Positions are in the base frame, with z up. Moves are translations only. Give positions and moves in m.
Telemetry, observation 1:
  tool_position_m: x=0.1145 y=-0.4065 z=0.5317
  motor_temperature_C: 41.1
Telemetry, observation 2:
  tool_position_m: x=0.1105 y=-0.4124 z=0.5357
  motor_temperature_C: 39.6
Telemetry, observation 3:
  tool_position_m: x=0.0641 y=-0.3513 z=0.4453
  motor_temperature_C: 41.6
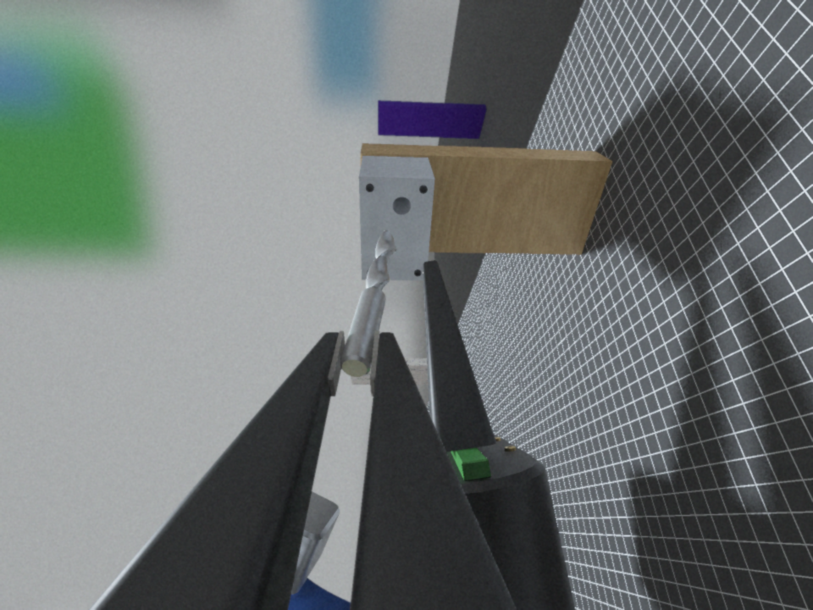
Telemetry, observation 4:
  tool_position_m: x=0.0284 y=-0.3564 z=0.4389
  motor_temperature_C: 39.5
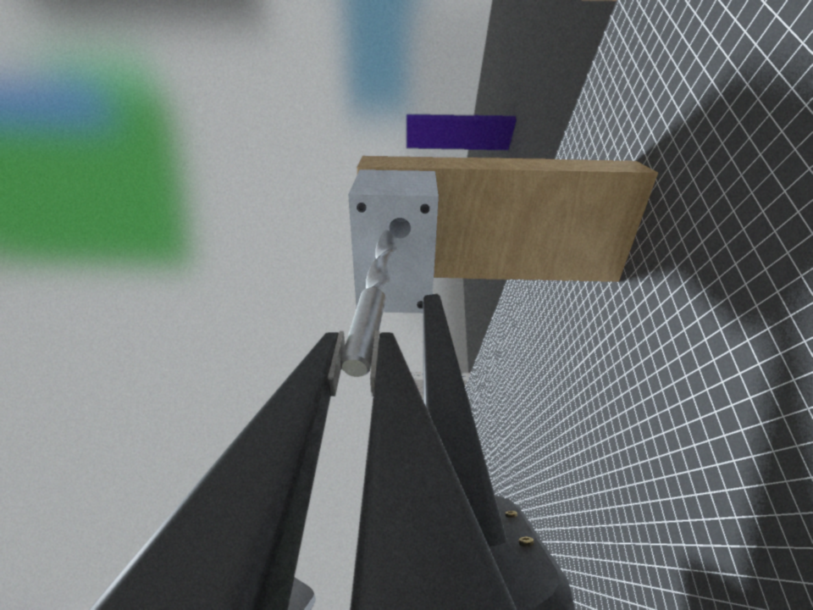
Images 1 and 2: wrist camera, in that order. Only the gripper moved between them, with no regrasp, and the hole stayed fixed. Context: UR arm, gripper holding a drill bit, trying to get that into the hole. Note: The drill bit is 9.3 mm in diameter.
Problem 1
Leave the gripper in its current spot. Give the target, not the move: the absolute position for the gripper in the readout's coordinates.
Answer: x=0.0284 y=-0.3564 z=0.4389
